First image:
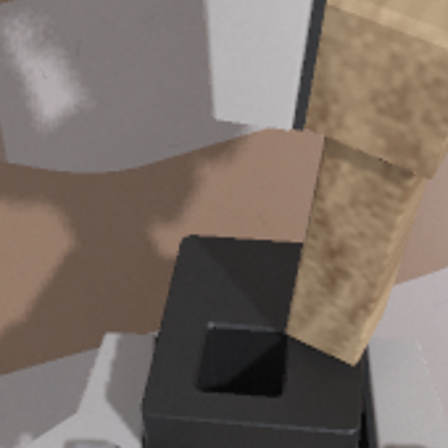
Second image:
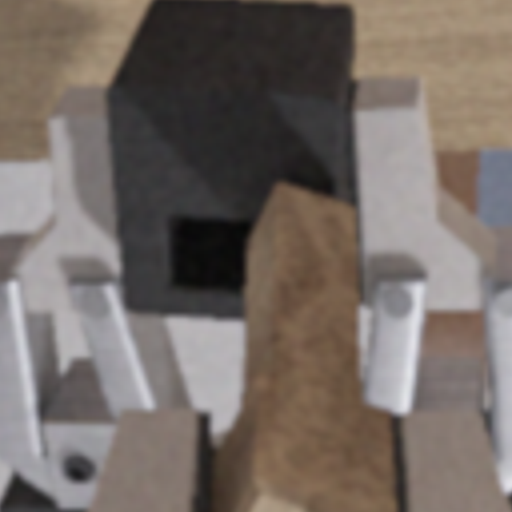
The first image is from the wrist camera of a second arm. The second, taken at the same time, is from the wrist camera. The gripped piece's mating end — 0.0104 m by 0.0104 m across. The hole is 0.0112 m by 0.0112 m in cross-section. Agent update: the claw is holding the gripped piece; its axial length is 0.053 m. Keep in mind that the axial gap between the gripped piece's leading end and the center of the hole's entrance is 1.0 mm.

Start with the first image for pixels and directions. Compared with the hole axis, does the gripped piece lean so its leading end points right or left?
Left
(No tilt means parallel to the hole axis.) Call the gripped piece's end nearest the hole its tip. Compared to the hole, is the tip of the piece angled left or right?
Left.
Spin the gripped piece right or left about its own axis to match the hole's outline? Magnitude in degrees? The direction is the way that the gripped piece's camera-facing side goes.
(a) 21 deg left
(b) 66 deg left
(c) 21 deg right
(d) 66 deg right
c
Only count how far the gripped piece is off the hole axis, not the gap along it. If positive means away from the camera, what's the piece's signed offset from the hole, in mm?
+5.8 mm
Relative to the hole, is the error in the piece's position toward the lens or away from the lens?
Away from the lens
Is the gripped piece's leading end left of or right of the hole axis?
Right
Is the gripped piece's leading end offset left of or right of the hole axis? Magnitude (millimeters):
Right, 12.1 mm
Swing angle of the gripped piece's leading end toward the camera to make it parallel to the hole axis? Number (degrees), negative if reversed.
5
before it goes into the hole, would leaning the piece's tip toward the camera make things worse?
no
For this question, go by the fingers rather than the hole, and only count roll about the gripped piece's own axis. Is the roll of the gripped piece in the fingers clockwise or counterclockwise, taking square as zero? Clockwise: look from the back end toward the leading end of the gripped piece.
Clockwise
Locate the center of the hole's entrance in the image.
(243, 358)
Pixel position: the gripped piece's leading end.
(334, 324)
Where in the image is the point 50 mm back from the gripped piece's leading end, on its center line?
(419, 5)
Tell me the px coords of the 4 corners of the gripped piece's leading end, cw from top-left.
(318, 287), (379, 315), (352, 364), (288, 334)
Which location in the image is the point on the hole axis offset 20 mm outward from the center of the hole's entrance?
(241, 249)
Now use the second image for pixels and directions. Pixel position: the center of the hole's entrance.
(210, 256)
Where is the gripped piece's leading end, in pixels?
(301, 224)
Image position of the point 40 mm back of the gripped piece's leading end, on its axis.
(299, 457)
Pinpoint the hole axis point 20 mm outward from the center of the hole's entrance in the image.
(182, 350)
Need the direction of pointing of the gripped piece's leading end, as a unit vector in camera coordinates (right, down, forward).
[0.02, -0.67, 0.74]
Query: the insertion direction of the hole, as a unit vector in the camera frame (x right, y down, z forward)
[0.12, -0.61, 0.79]
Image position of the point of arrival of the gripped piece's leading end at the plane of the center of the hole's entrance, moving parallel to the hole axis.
(302, 220)
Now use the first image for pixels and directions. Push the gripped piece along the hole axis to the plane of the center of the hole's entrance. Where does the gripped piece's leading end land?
(334, 329)
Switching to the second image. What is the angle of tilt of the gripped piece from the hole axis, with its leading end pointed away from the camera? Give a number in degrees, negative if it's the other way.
-3
